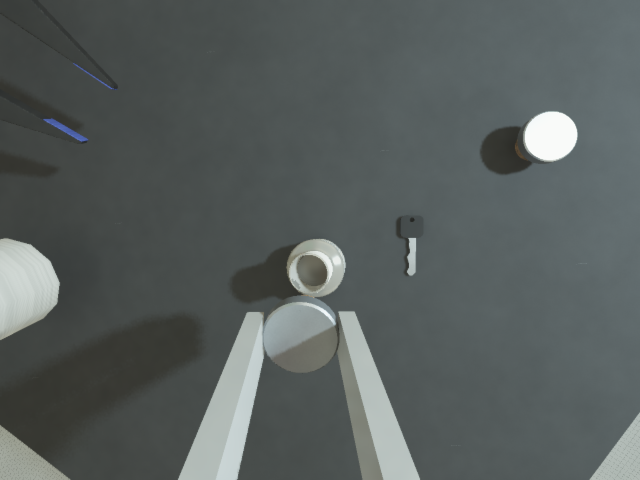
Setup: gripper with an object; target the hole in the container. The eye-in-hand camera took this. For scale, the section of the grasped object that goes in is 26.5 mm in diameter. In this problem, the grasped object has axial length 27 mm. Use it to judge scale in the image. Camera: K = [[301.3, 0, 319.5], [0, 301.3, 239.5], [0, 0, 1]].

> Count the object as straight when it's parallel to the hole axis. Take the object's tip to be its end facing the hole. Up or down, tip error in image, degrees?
Up 11°

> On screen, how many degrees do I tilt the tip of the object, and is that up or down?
11°, down

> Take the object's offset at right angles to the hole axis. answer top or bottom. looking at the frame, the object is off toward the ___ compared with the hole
bottom

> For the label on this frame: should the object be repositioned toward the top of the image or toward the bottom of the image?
Top

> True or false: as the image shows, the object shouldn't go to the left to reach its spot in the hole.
False

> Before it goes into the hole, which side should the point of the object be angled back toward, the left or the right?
It should be angled back toward the right.

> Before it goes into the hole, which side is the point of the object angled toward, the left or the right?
It's angled toward the left.

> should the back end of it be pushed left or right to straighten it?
left
